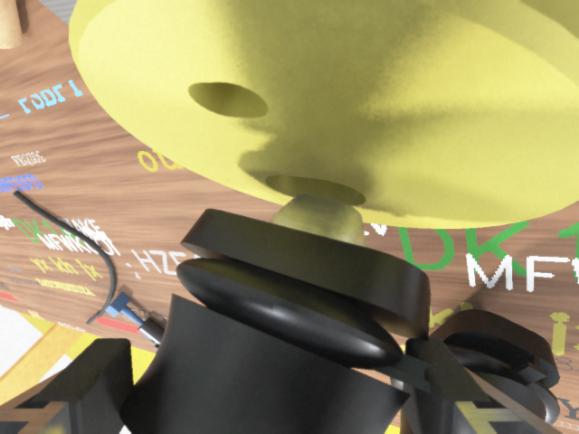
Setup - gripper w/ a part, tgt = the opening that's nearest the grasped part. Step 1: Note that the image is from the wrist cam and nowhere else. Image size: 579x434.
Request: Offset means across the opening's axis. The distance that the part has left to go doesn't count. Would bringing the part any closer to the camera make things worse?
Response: Yes

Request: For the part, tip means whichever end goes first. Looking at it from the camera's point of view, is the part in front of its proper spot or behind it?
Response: front

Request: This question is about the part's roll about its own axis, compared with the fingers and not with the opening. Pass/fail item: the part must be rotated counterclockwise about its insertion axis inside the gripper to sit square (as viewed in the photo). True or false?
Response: False

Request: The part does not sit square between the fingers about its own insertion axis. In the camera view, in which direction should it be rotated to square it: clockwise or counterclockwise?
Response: Clockwise

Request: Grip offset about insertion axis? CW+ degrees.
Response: -22°

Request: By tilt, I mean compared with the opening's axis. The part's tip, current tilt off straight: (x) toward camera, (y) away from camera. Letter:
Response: y

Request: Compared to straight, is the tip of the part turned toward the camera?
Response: No

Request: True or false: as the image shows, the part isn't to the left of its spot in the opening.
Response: True

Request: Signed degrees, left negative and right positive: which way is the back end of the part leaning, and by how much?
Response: -8°

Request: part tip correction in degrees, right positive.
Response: -8

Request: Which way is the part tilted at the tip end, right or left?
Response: Right
